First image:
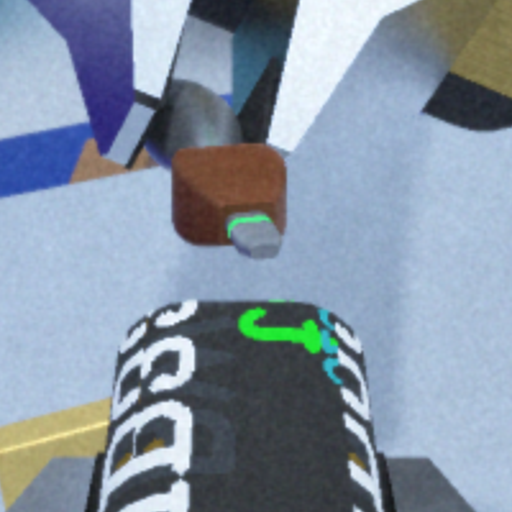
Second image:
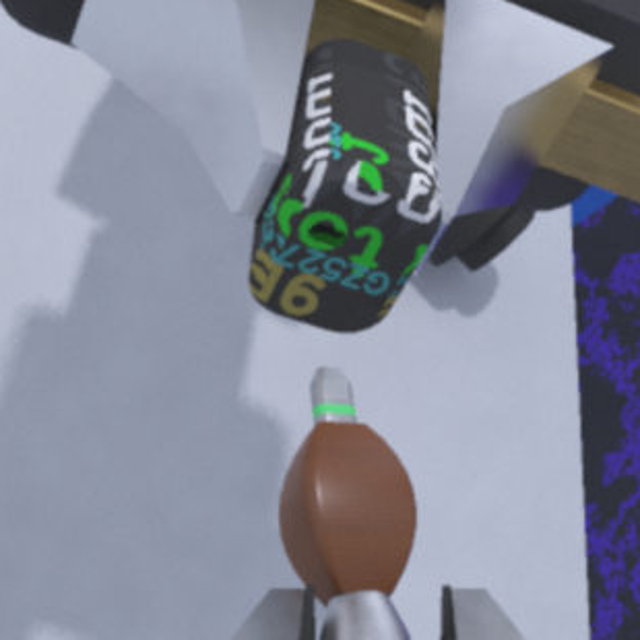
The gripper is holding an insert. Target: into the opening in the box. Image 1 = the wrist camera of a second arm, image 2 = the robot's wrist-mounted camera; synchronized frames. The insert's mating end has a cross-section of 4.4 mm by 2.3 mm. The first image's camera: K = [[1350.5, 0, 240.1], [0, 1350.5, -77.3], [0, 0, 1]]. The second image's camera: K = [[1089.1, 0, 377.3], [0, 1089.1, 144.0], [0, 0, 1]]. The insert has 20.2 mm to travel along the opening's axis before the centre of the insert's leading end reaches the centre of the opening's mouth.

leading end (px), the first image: (264,251)
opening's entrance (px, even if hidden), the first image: (281,395)
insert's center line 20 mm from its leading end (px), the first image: (217,175)
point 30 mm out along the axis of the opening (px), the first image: (272,181)
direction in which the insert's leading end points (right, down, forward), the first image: [0.23, 0.16, -0.96]
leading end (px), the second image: (328,370)
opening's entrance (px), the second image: (327,236)
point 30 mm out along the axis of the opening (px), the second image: (322,435)
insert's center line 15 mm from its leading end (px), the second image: (347,513)
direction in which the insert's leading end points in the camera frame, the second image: [-0.15, -0.75, 0.64]
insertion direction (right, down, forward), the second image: [-0.02, -0.55, 0.83]
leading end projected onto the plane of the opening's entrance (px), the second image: (331,246)
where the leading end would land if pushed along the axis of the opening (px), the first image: (268,408)
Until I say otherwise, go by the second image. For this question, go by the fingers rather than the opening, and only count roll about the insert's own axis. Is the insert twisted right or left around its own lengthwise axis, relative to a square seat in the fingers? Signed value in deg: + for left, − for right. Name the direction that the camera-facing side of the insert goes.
-24
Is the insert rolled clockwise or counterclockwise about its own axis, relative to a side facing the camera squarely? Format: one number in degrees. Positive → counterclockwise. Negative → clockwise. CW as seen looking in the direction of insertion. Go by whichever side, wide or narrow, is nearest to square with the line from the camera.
-26
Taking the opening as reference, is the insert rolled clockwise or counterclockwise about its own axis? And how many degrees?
1° counterclockwise
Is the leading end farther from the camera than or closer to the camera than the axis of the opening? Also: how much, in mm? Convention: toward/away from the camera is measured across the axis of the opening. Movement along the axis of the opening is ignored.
1.5 mm farther
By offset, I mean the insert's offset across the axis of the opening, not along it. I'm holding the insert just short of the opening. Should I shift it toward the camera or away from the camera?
I should shift it toward the camera.
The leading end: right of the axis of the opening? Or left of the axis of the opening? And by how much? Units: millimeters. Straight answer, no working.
0.4 mm right
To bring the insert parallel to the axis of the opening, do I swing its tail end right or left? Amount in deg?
8° left
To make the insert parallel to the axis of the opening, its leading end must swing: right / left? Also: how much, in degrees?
8° right
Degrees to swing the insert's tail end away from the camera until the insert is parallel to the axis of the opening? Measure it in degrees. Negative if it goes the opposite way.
-16
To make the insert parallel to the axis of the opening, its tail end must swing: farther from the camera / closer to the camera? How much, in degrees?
16° closer
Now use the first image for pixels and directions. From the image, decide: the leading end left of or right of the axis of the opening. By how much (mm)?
1.0 mm left
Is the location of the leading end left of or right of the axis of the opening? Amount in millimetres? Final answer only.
1.0 mm left
